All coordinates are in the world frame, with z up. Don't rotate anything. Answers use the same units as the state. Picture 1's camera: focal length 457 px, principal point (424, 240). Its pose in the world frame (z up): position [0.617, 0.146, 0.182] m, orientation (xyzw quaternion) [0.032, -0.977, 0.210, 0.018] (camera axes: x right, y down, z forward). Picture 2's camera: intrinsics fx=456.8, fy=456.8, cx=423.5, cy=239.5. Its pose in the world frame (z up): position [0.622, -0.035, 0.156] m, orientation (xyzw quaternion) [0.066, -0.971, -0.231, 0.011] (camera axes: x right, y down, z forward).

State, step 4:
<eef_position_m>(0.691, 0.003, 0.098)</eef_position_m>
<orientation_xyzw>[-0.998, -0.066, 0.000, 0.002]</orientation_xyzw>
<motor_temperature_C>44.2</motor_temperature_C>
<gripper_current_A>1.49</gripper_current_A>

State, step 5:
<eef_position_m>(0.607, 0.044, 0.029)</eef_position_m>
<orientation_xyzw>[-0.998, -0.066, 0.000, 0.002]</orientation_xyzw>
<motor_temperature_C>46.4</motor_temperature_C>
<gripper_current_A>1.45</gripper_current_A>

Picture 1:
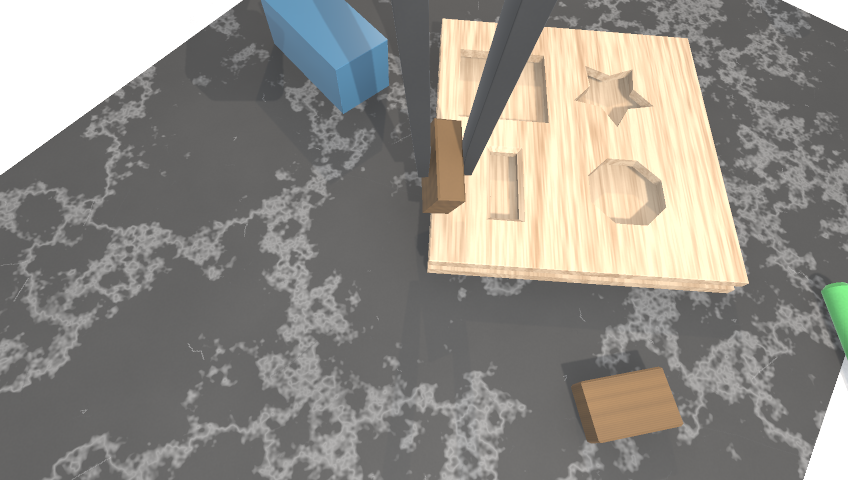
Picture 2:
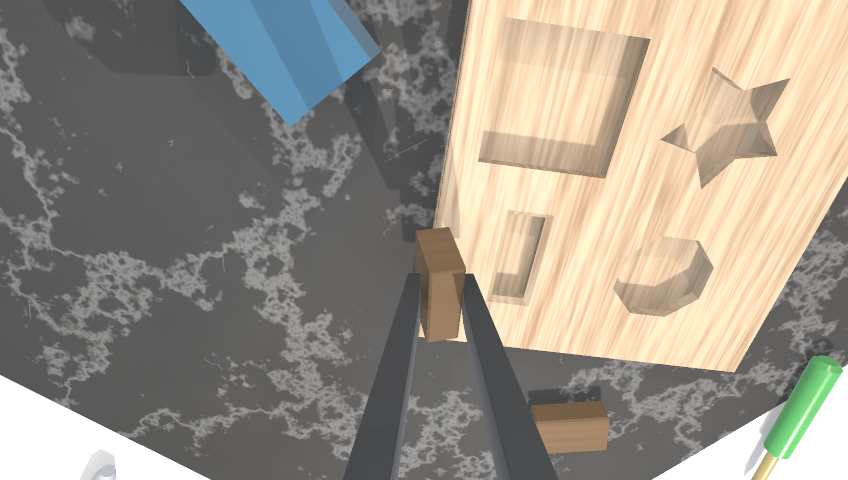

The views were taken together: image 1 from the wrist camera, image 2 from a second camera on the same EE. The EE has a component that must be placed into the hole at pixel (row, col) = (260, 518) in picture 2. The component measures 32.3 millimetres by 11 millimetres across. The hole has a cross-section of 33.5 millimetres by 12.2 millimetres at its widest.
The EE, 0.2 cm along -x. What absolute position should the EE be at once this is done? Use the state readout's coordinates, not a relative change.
(0.605, 0.044, 0.029)
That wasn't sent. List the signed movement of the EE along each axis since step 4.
(-0.084, 0.041, -0.069)
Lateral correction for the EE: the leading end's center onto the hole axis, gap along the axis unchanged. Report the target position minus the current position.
(-0.031, -0.003, 0.000)
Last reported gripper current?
1.45 A
